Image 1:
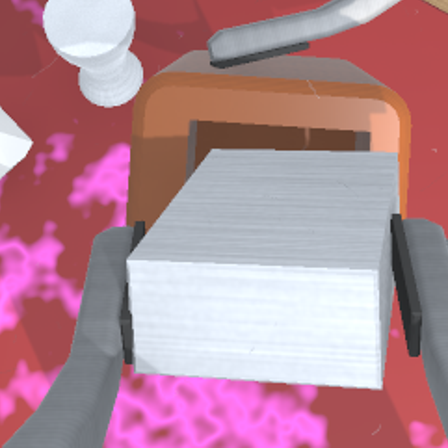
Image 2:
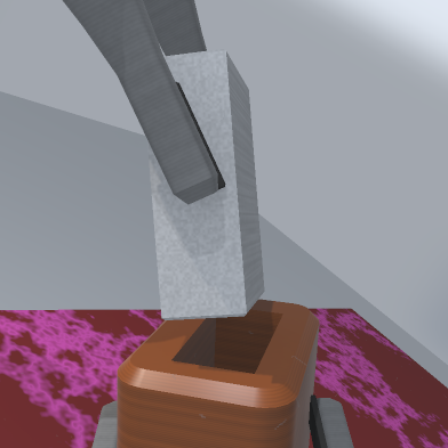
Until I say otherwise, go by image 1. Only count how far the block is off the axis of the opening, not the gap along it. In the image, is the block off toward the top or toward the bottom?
Bottom
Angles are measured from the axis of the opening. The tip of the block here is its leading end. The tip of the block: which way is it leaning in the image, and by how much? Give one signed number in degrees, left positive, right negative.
-11°
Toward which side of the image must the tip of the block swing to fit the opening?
Left
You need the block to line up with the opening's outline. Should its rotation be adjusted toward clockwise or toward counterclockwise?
It should be adjusted toward clockwise.
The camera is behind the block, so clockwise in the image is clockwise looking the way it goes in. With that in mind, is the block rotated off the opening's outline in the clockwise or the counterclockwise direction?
It's rotated off in the counterclockwise direction.
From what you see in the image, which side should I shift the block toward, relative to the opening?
The left
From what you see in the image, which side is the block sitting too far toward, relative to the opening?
The right
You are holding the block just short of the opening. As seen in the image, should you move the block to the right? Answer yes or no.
No
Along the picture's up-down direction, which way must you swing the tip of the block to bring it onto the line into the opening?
Downward
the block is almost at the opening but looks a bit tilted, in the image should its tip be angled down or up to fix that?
its tip should be angled down.
